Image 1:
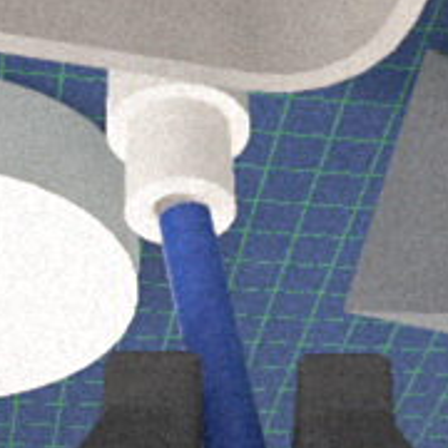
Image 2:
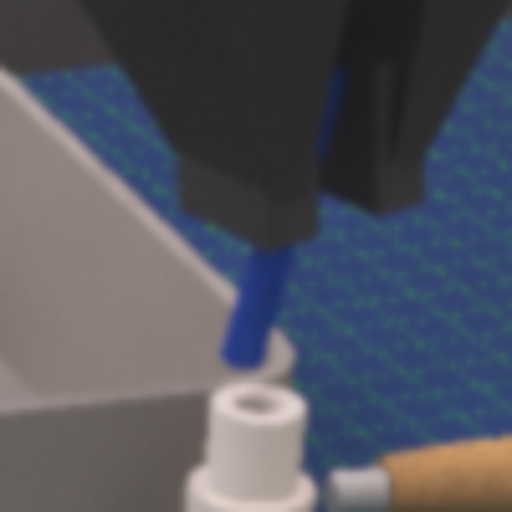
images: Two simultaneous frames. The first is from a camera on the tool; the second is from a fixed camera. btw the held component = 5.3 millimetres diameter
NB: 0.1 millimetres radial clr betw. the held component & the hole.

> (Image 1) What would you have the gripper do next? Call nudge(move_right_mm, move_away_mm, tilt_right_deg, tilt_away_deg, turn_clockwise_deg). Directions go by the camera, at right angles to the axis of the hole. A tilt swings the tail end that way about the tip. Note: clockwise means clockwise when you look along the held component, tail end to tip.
nudge(-0.3, 4.3, -9, -5, 0)
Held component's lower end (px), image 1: x=183, y=211
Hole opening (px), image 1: x=180, y=212
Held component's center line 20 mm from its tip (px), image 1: x=224, y=400
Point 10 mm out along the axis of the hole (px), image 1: x=182, y=295
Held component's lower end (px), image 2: x=239, y=365
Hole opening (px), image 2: x=258, y=403
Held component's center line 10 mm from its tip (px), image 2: x=261, y=288
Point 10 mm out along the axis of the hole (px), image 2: x=265, y=325
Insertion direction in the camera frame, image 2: [-0.07, 0.88, 0.48]
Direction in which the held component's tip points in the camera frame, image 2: [-0.26, 0.86, 0.44]
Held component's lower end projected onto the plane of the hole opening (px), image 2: x=237, y=389
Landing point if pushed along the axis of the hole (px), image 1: x=182, y=185
